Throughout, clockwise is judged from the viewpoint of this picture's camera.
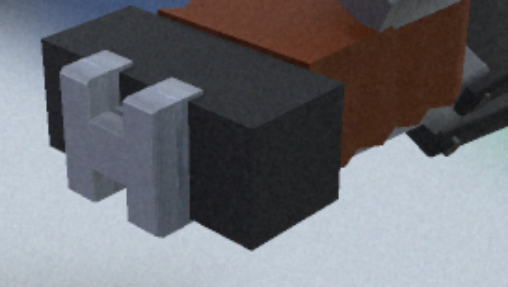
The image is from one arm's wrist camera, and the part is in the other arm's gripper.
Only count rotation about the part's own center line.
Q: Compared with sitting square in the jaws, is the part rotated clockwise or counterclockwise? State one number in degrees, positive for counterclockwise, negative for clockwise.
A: 26
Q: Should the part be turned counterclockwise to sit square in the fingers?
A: No
